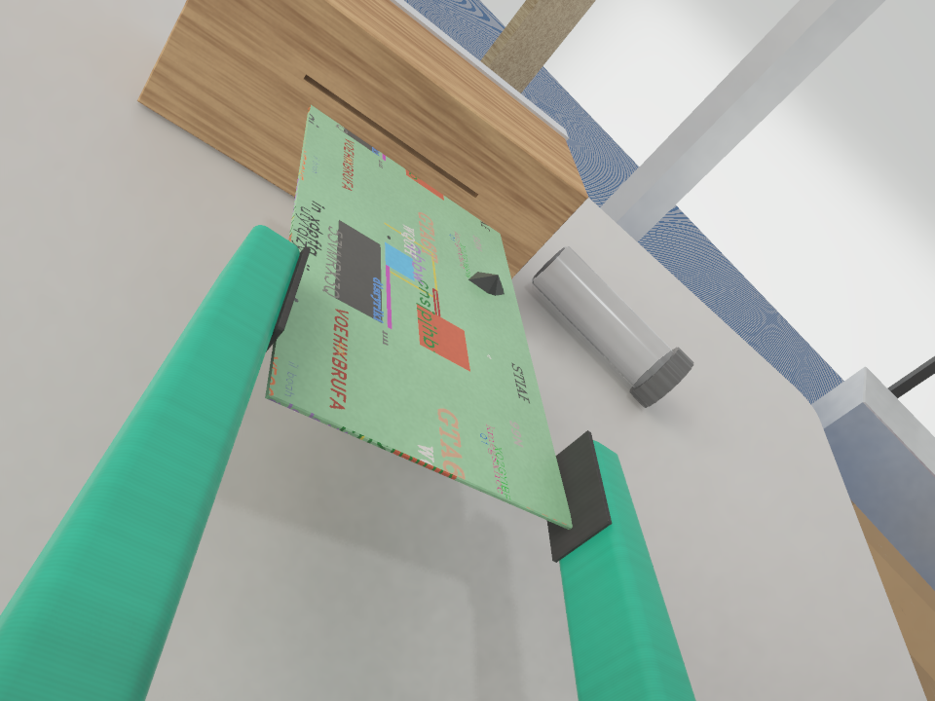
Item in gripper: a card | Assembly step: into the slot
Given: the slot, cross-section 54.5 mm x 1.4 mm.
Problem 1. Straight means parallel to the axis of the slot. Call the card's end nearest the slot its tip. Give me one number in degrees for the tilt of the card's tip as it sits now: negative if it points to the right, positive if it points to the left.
+3°
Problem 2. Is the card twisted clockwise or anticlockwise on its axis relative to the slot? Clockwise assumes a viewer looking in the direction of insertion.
clockwise
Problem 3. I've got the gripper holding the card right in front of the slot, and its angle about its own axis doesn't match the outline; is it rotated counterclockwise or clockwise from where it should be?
It's rotated 2° clockwise from where it should be.
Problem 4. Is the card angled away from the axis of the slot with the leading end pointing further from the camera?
no
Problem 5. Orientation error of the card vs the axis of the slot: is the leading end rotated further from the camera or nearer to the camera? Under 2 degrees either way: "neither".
nearer
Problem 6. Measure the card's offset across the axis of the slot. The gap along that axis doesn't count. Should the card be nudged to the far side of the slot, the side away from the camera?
Yes
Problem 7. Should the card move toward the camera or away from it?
away
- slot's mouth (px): [396, 140]
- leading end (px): [411, 175]
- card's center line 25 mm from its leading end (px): [417, 234]
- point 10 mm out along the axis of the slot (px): [395, 155]
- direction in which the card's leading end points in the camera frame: [-0.10, -0.67, 0.74]
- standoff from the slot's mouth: 0.0282 m
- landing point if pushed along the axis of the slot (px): [412, 128]
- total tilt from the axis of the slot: 4 degrees
